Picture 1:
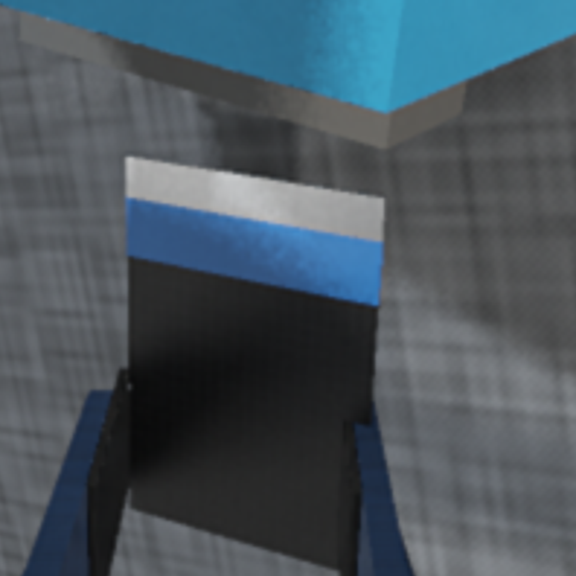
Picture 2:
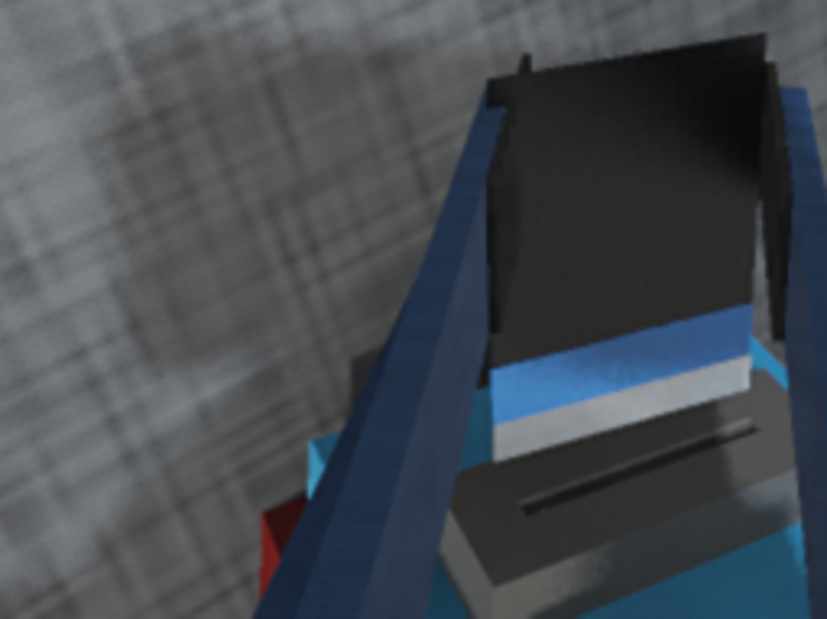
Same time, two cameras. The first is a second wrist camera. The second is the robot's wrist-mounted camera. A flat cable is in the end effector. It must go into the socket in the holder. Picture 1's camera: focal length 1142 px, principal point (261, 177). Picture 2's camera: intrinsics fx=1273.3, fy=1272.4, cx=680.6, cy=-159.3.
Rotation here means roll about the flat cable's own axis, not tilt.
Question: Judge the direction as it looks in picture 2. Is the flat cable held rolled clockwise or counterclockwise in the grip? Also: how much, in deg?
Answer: Counterclockwise, 24°
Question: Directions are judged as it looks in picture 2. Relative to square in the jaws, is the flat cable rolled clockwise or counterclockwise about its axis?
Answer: Counterclockwise
